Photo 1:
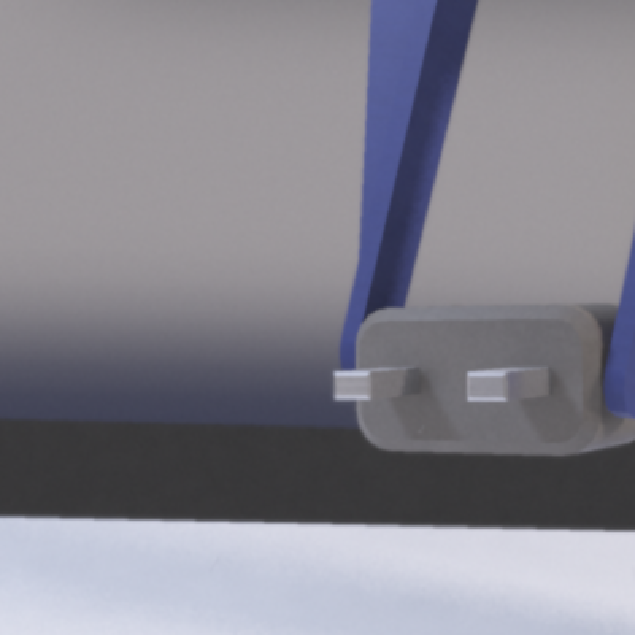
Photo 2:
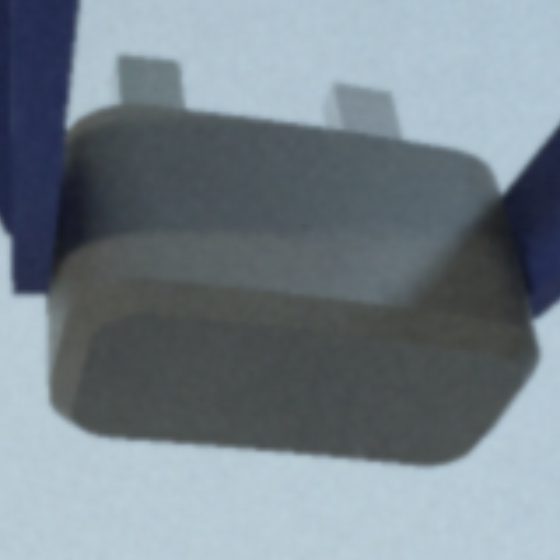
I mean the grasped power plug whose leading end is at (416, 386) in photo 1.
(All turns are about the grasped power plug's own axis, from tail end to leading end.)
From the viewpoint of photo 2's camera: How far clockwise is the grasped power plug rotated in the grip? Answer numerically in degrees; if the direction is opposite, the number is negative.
6
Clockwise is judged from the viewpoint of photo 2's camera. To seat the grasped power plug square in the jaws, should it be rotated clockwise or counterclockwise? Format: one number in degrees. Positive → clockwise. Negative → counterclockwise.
-6
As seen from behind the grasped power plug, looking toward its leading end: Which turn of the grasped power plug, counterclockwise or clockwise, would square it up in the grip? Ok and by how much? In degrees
Counterclockwise, 6°
